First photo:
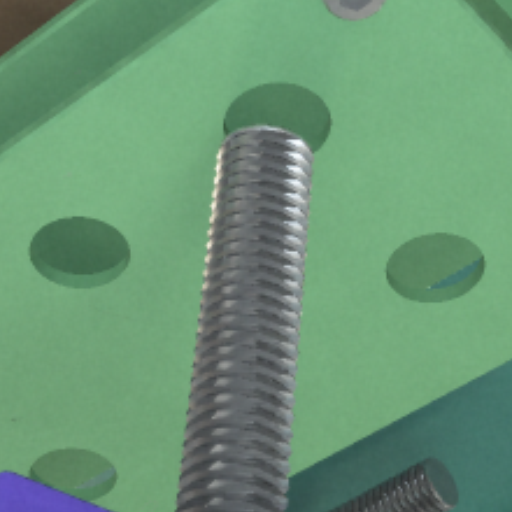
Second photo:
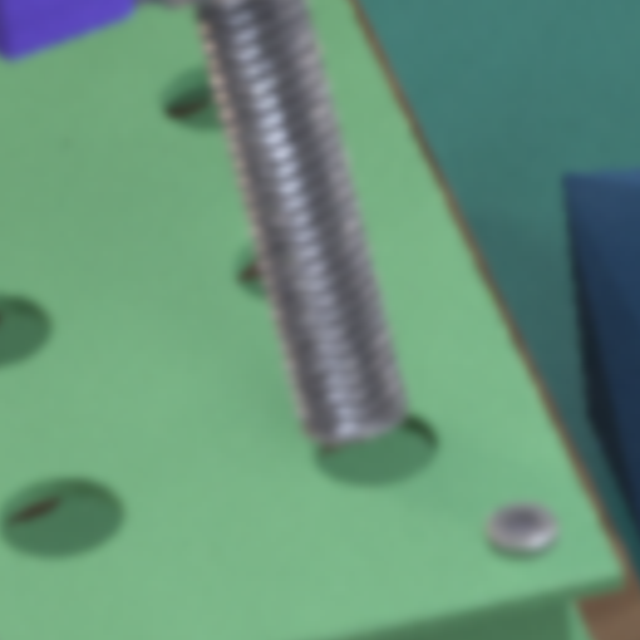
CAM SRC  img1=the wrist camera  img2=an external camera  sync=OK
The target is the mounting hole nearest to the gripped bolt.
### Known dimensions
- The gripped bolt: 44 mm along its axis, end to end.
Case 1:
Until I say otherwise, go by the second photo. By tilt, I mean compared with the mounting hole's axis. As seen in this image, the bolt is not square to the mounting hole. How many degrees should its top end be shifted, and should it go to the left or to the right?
8 degrees, to the right

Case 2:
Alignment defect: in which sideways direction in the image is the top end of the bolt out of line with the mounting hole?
Left

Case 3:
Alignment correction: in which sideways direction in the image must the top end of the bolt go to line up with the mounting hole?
Right

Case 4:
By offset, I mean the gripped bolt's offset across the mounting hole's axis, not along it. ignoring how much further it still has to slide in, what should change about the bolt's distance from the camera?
make it closer

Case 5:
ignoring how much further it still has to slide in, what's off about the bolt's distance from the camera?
it's too far

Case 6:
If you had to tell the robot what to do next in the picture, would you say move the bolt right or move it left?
I'd say move it right.

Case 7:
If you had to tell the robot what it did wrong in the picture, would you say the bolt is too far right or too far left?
I'd say it's too far left.

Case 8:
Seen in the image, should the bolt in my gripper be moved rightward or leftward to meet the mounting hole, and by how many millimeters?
Rightward, 1.1 mm

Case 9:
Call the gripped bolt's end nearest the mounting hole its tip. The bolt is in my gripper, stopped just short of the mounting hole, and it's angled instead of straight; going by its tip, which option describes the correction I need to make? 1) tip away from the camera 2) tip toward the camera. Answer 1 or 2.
1

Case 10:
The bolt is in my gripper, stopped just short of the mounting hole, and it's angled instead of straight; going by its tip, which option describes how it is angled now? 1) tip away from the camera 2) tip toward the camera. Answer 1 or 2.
2

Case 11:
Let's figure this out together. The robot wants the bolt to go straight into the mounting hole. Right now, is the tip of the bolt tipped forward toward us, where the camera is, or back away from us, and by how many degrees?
Forward toward us, 12 degrees.
